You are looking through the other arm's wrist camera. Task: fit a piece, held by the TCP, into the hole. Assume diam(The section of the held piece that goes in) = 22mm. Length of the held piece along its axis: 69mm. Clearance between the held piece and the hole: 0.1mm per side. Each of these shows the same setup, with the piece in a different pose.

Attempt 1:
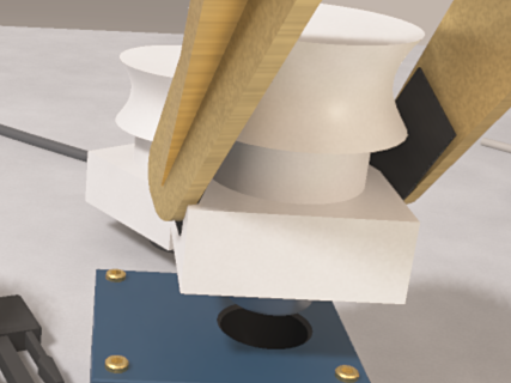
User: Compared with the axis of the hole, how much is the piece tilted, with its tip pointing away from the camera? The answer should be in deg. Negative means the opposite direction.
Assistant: 0

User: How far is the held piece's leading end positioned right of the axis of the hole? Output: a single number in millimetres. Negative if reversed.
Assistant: 0

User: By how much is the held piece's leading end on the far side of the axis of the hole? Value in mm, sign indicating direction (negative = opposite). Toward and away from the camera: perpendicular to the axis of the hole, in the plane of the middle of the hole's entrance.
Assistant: 0

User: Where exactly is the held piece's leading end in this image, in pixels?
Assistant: (268,294)

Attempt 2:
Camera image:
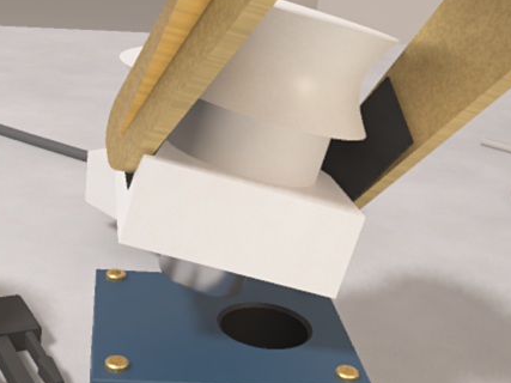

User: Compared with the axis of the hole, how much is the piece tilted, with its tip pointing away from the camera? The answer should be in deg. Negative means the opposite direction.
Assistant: -6

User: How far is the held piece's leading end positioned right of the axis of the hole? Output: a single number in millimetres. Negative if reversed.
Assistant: -17

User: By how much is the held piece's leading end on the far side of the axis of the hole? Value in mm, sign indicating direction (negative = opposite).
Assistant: -3

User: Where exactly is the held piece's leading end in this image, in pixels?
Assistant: (199,277)

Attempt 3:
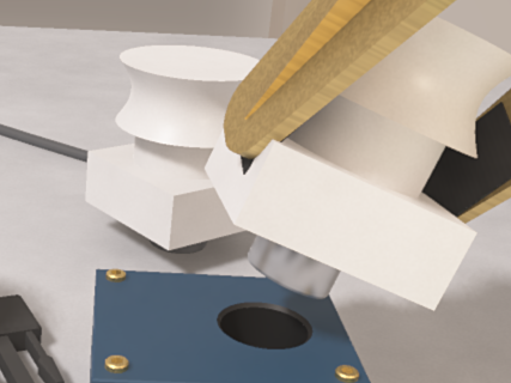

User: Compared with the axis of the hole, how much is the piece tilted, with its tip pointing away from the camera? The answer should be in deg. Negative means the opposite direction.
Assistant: -11

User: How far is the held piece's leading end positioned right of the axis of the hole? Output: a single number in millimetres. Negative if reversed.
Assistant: 4

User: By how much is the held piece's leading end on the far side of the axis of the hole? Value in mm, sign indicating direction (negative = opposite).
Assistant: -1

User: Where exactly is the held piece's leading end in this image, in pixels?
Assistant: (286,277)

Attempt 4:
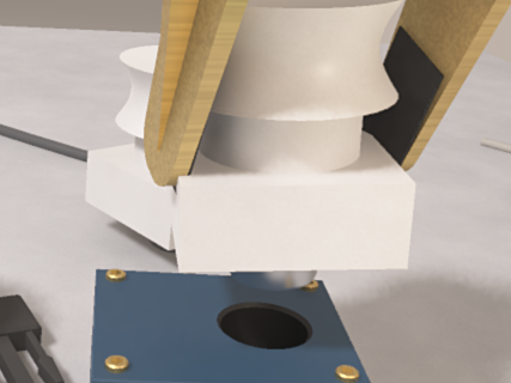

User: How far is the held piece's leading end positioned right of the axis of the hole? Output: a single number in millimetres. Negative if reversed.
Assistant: 0

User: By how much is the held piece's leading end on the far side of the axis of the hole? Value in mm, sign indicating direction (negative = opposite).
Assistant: 0

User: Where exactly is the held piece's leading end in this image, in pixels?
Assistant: (271,271)

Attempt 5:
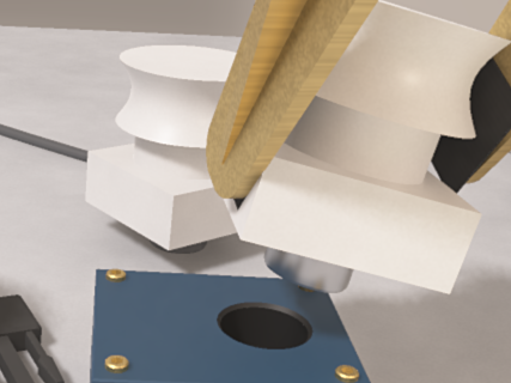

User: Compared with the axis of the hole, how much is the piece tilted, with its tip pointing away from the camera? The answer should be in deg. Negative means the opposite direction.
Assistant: -7

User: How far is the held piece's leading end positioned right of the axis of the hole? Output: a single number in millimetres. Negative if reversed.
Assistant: 8

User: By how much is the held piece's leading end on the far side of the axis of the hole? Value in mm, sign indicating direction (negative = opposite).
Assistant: 5

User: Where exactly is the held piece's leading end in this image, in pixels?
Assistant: (304,273)
